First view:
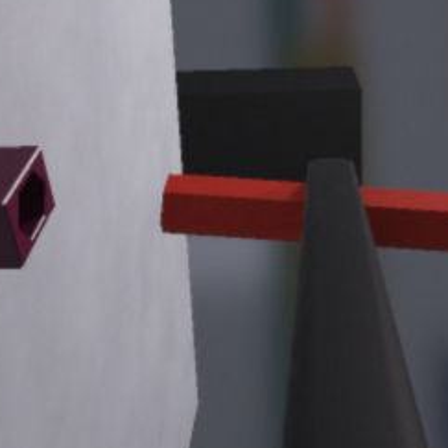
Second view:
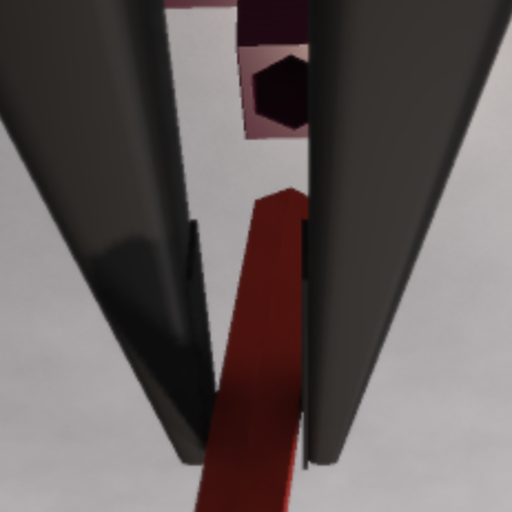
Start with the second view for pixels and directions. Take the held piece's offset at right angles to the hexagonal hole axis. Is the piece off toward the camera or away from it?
toward

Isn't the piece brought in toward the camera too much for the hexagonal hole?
Yes

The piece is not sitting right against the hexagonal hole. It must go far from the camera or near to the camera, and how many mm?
Far from the camera, by 0.8 mm.

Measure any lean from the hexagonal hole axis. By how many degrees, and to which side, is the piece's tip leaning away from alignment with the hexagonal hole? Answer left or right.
6.6 degrees, right

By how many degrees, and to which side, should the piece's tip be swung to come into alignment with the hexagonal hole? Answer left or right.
6.6 degrees, left
